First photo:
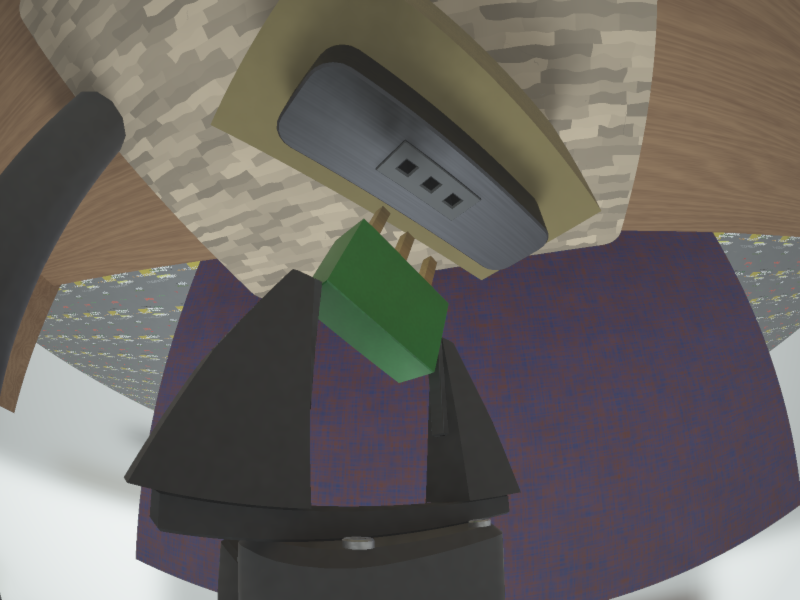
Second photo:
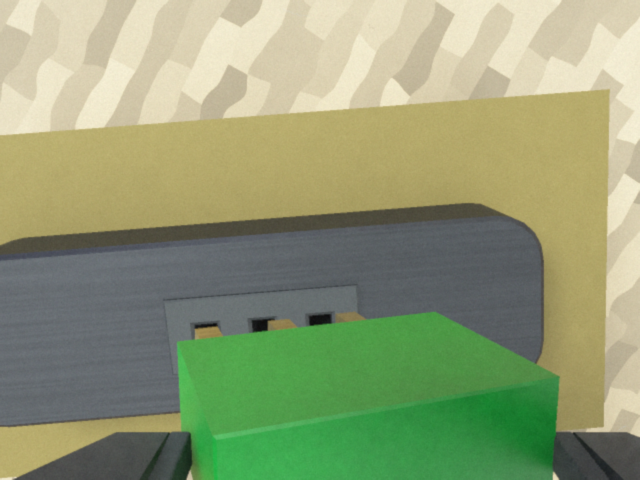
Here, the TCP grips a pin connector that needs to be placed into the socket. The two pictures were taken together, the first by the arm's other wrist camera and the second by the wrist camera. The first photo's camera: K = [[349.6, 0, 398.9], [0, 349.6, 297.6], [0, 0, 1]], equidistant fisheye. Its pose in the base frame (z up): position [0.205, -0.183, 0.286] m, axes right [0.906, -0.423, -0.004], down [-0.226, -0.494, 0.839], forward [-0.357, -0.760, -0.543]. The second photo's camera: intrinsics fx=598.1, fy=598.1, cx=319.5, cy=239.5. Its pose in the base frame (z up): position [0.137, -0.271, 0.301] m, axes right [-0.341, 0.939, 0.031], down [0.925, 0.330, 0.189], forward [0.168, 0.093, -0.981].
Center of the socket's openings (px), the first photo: (431, 185)
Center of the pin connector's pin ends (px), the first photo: (407, 237)
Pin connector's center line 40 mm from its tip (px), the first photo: (372, 325)
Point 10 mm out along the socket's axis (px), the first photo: (432, 202)
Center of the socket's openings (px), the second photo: (263, 331)
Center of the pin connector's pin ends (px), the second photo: (278, 330)
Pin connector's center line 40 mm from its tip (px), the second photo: (383, 443)
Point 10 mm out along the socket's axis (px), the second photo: (260, 349)
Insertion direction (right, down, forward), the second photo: [-0.03, -0.19, 0.98]
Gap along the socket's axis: 24.3 mm
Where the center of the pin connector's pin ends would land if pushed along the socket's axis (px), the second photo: (283, 290)
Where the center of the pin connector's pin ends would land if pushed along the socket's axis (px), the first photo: (406, 191)

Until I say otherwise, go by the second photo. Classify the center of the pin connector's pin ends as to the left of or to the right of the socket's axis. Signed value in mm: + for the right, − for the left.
+2.7

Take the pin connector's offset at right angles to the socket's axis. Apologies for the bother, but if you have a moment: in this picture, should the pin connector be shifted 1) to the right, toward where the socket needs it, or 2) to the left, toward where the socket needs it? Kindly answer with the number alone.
2

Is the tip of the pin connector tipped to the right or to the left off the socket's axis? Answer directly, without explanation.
Left

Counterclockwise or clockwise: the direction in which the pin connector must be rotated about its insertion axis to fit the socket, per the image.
counterclockwise

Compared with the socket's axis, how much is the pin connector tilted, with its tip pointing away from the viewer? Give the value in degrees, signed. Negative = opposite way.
+4.1

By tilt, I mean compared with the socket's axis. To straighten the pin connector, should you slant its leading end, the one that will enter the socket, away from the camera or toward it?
toward

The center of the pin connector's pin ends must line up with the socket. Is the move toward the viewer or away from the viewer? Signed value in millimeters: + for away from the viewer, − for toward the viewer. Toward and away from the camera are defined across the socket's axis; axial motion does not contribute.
+9.3
